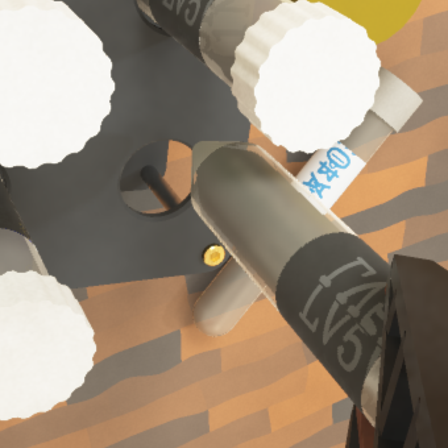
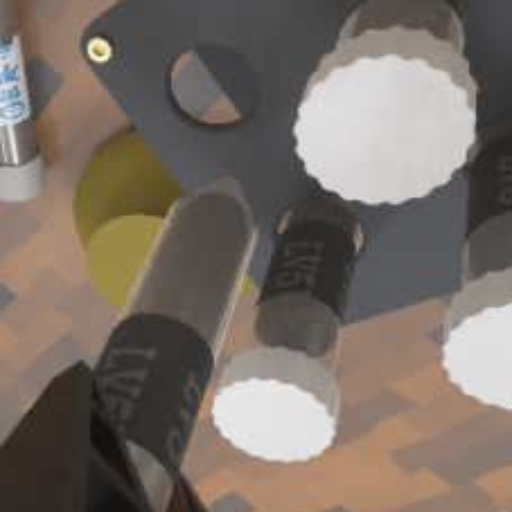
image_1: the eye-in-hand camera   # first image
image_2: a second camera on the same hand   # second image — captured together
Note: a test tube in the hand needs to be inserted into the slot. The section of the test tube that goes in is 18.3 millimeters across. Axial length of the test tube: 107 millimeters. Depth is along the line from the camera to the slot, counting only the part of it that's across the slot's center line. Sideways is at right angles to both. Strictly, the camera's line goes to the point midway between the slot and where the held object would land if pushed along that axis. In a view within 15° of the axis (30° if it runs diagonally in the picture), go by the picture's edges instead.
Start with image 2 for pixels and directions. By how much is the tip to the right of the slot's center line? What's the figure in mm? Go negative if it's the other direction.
11.8
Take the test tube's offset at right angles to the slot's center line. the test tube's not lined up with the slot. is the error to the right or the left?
to the right
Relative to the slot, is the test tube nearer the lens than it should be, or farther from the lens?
Farther
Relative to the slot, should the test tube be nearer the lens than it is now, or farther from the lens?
Nearer
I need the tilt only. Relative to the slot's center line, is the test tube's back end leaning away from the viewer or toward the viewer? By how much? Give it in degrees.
0°
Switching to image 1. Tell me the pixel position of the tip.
(201, 150)
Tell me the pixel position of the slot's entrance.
(162, 181)
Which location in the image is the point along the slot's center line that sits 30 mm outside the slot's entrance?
(213, 243)
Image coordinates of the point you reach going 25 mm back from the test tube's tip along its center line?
(252, 204)
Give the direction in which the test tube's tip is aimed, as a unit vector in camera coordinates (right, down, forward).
[-0.46, -0.47, 0.75]
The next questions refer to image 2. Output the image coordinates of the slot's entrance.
(211, 89)
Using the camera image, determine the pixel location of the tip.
(228, 185)
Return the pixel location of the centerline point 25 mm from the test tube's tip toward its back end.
(200, 255)
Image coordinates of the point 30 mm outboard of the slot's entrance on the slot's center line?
(176, 161)
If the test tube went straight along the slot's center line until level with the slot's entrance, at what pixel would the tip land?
(245, 144)
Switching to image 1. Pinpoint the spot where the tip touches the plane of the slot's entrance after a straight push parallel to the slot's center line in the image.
(172, 120)
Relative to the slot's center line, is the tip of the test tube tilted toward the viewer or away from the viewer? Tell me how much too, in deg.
0°
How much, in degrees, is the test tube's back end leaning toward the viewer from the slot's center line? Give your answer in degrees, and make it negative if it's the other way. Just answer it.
0
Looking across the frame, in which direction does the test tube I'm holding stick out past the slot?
To the right.
